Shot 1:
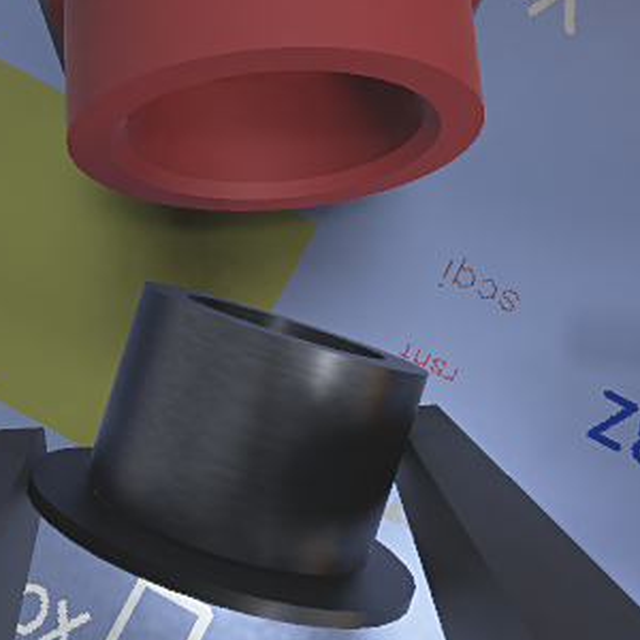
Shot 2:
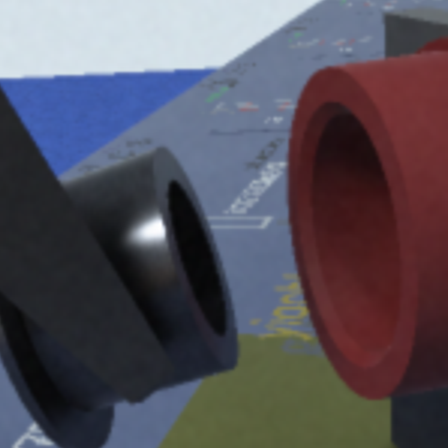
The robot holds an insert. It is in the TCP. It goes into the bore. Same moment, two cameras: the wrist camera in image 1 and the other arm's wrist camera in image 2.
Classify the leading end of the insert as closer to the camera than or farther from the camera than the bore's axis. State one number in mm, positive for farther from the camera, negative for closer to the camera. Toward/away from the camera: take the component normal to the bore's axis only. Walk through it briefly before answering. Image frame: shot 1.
Shot 1: leading end at (286, 326), bore at (275, 145)
Shot 2: leading end at (198, 257), bore at (343, 236)
Let g be the gap along the axis, d the offset away from shot 1's camera, and s the offset to the right in shot 1
s ≈ -0.2 mm
In shot 1 it looks 22.9 mm out along the axis: 0.93 g + 0.37 d = 22.9
In shot 2 it looks -0.3 mm across the axis (down is positive): 0.97 d + 0.24 s = -0.3
Solving: g = 24.7 mm, d = -0.3 mm
Final answer: -0.3

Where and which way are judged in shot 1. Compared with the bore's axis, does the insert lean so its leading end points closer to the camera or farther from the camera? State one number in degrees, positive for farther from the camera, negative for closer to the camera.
-16

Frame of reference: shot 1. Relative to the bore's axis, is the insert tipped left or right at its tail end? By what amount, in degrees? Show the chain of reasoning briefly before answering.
Leading end at (286, 326)
20 mm back along its center line: (239, 473)
If it were straight, that would be at (297, 485)
The difference has a component of 58.2 px left
At about 7.92 px/mm, that's 58.2 / 7.92 = 7.3 mm
Its tail end leans asin(7.3 / 20) = 21° that way, so its leading end points right
Final answer: left, 21°
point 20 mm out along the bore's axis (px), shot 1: (285, 290)
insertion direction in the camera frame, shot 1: [-0.06, -0.97, 0.23]
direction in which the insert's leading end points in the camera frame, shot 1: [0.30, -0.95, -0.05]
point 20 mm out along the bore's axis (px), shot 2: (227, 255)
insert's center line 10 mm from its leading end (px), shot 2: (141, 276)
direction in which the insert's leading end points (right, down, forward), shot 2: [0.91, -0.29, -0.29]
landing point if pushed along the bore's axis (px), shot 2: (343, 234)
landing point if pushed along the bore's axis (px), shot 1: (274, 144)
